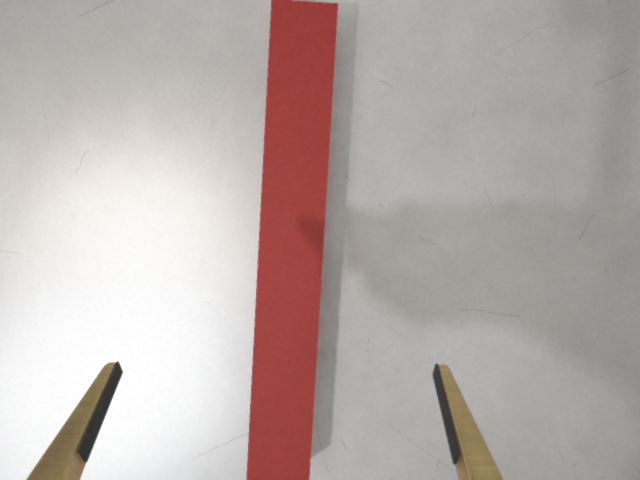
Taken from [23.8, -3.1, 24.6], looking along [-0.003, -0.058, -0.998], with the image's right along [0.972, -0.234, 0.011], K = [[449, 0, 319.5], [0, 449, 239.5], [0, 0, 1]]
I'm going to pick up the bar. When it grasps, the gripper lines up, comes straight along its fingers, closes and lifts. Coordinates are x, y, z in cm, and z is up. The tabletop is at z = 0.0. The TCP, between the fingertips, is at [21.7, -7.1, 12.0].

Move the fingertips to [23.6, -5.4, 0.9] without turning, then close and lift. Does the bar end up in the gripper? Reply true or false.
true

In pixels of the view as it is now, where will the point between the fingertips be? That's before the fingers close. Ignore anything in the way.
[321, 257]
